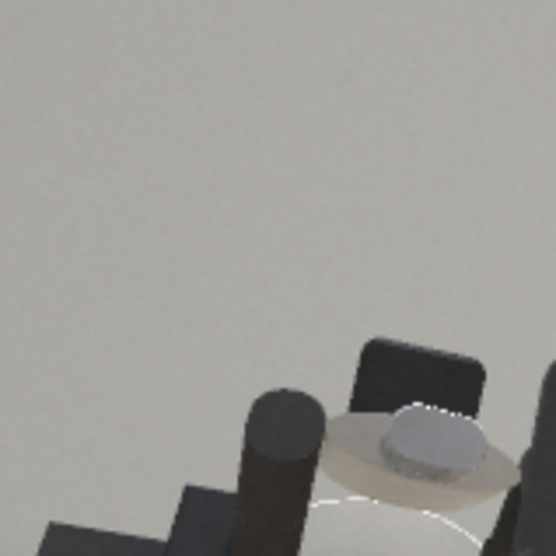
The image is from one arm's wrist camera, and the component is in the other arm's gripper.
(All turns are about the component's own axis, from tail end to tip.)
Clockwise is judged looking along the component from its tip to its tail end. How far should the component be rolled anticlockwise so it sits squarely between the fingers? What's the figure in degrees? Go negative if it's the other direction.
+4
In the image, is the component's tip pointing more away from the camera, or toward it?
toward
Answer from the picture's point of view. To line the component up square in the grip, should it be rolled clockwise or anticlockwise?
anticlockwise
